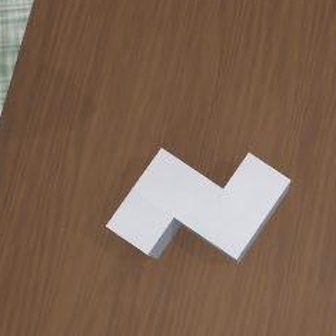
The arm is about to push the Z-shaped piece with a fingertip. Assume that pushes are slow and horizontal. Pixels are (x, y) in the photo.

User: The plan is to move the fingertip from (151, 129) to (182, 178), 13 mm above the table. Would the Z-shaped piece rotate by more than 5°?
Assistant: No
